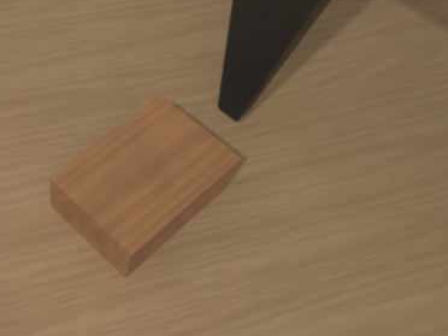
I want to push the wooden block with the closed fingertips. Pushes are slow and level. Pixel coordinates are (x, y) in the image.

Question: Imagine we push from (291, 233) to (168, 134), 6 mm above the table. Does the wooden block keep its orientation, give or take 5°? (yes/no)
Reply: no
